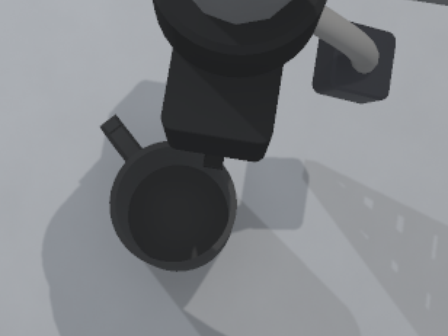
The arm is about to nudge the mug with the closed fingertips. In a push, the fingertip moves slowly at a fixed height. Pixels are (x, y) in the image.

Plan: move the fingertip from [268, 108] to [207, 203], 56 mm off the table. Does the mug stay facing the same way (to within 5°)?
No.
